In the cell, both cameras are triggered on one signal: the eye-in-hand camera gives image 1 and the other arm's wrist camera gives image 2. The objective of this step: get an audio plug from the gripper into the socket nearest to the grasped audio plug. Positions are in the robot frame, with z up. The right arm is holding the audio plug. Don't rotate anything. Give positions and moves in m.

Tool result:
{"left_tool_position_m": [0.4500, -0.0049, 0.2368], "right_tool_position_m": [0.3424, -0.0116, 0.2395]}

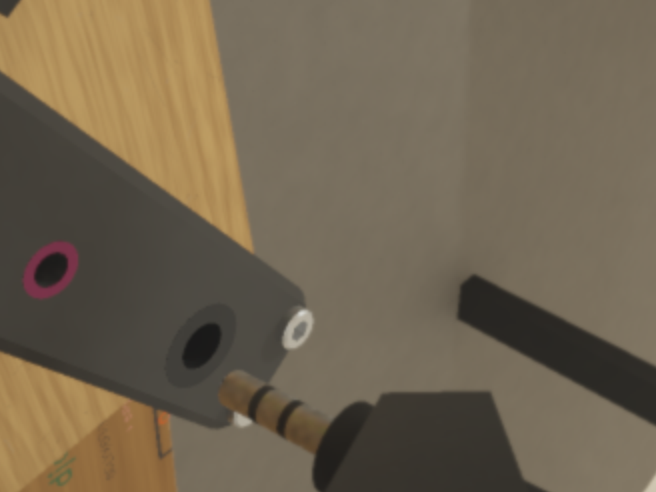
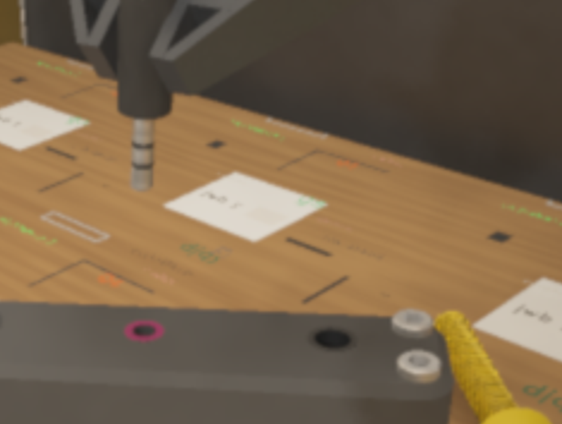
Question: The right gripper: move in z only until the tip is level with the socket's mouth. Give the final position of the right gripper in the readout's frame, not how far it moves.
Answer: [0.3424, -0.0116, 0.2130]
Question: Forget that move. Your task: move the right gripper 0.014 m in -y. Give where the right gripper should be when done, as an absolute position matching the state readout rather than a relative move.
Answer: [0.3424, -0.0256, 0.2395]
